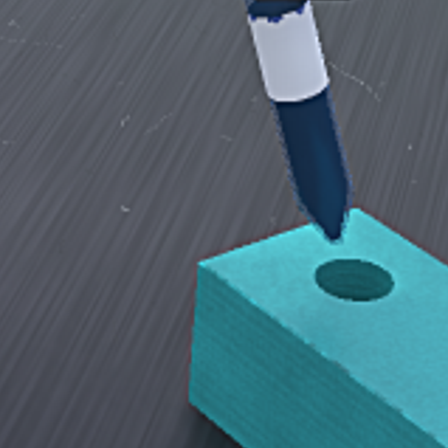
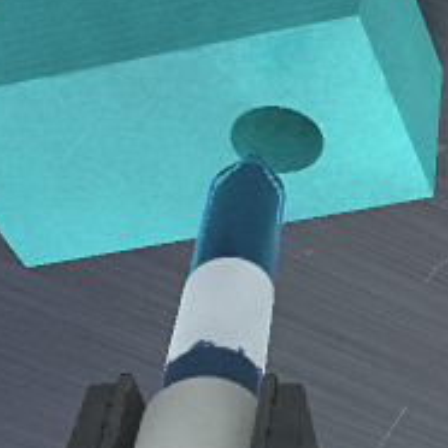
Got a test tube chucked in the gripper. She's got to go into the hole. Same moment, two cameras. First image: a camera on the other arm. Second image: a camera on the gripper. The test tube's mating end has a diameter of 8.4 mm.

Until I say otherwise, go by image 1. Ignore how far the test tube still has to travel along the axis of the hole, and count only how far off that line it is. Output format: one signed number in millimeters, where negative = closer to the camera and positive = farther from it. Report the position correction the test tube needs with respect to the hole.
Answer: 3
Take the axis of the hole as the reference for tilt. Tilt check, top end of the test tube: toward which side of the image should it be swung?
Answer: Right
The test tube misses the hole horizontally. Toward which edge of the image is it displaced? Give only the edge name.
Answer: left
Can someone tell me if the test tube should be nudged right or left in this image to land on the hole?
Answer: It should be nudged right.
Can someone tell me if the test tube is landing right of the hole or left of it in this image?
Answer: It's landing left of it.
